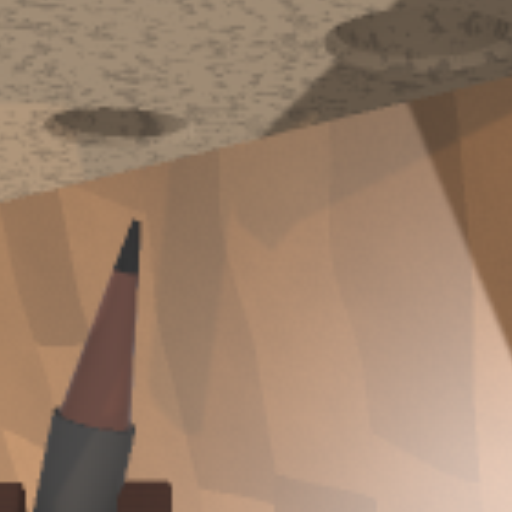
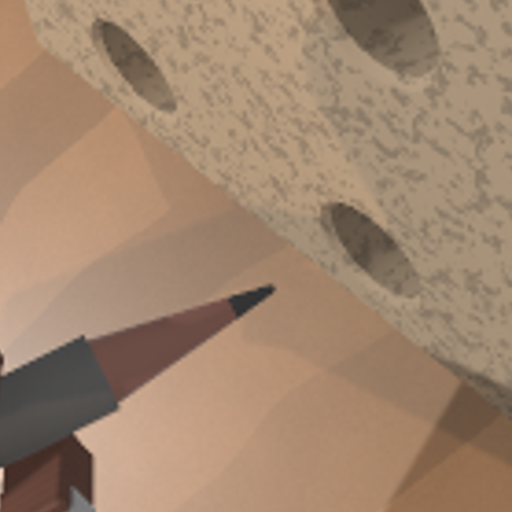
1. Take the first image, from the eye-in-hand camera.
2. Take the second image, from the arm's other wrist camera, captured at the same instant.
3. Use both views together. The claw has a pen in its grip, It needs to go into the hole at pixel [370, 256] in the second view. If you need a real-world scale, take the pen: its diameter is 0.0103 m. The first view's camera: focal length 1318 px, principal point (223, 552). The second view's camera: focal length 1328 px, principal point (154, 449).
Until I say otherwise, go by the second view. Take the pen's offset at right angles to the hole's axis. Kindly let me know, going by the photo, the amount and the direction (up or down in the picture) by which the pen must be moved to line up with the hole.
Down, 5.2 mm

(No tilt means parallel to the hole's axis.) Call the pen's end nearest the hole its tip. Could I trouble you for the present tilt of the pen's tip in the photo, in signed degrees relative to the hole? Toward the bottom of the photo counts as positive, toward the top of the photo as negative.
+16.6°

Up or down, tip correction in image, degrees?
Up 16.6°

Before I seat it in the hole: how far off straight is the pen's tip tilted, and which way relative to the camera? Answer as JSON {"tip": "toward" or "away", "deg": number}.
{"tip": "toward", "deg": 7.9}

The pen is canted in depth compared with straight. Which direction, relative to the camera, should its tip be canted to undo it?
Away from the camera

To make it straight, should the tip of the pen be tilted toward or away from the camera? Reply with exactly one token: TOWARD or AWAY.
AWAY

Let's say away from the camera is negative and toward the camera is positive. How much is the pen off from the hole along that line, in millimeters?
-13.3 mm
